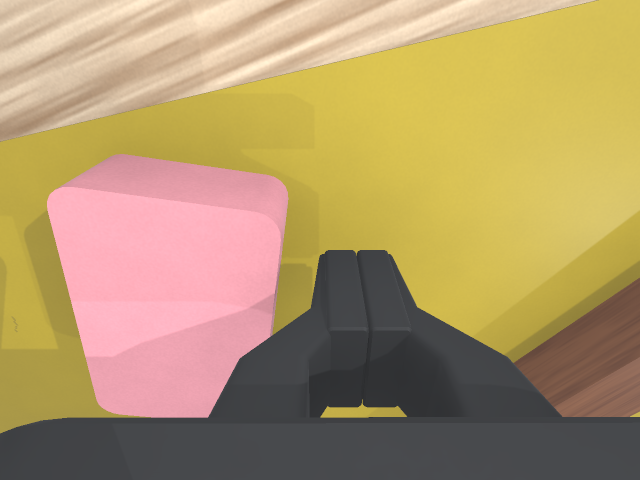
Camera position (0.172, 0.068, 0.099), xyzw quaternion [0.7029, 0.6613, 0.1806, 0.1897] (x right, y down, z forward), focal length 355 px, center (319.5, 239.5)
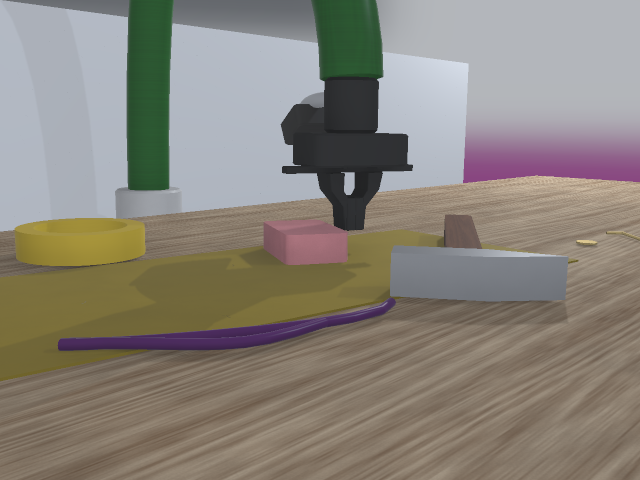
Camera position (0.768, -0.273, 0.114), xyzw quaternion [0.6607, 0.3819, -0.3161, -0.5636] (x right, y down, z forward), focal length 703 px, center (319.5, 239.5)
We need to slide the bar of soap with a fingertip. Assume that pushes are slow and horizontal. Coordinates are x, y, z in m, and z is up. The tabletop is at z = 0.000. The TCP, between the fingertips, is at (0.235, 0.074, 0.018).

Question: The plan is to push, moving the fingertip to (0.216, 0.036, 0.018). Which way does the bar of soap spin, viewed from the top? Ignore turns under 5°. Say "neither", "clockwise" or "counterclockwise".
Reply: counterclockwise

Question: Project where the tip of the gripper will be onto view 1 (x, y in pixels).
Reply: (205, 234)

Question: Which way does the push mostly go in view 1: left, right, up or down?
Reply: left

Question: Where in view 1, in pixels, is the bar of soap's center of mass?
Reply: (188, 303)

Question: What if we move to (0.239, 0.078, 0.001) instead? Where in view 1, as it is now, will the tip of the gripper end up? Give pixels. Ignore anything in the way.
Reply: (361, 262)

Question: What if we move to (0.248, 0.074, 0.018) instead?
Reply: (354, 319)
